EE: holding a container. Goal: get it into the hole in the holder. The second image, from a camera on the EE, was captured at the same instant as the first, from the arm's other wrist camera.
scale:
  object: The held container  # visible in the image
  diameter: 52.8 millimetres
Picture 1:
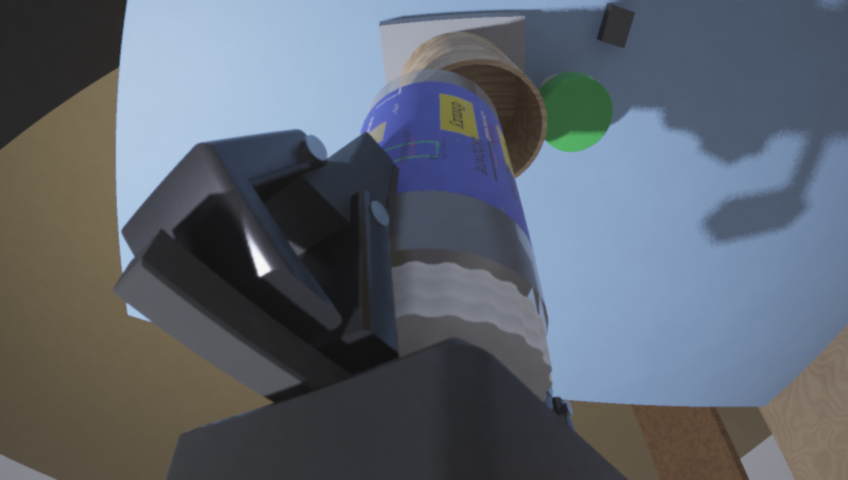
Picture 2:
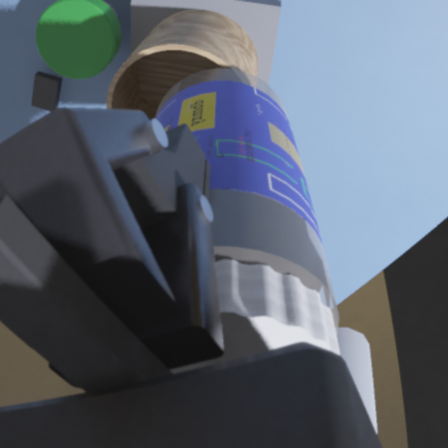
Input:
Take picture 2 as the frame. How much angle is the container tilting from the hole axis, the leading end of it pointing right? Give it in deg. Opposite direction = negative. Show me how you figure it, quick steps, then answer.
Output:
Leading end at [221, 129]
50 mm back along its center line: [220, 204]
If it were straight, that would be at [203, 209]
The difference has a component of 14.4 px right
At about 3.3 px/mm, that's 14.4 / 3.3 = 4.4 mm
Its back end leans asin(4.4 / 50) = 5° that way, so its leading end points left
Answer: -5
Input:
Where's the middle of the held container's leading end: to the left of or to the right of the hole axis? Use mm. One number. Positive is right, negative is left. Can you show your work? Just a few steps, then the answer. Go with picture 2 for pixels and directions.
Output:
Leading end at [221, 129], hole at [177, 114]
Gap along the axis ≈ 2.9 mm
Pushed straight in, it lands at [222, 126]
Its miss has a component of 46.5 px right
Scale that way ≈ 2.51 px/mm
Offset = 46.5 / 2.51 = 18.5 mm
Answer: 18.5
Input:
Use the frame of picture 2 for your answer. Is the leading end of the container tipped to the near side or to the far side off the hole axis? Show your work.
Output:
If it were straight, the container would be seen about 29° from end-on
It's seen about 26° from end-on
Its back end leans 29 - 26 = 3° to the near side, so its leading end points to the far side
Answer: far side
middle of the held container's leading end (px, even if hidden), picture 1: [431, 131]
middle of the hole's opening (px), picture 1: [476, 130]
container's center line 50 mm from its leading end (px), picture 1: [430, 205]
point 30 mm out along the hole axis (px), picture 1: [492, 164]
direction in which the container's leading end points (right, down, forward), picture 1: [0.02, -0.65, 0.76]
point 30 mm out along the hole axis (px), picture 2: [160, 154]
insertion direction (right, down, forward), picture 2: [0.13, -0.68, 0.73]
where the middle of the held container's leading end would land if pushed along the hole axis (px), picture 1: [431, 128]
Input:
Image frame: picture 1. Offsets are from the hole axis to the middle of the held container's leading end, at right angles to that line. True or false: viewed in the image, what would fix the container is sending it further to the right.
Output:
True
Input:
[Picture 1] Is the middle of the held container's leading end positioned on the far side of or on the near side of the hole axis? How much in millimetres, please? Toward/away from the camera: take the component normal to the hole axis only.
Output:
near side, 7.2 mm
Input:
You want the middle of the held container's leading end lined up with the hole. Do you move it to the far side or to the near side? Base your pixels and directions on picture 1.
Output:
far side
